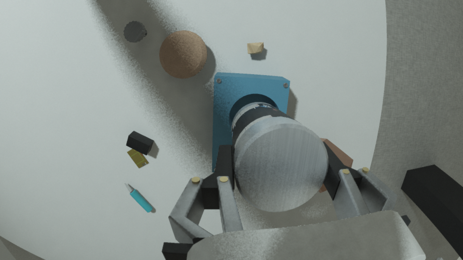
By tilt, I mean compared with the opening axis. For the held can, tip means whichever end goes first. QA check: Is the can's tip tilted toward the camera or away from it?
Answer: The tip is tilted 6° away from the camera.
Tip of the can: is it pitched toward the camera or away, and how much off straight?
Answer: Away, 6°
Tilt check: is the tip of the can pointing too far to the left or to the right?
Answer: left
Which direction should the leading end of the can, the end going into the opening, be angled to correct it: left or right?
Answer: right
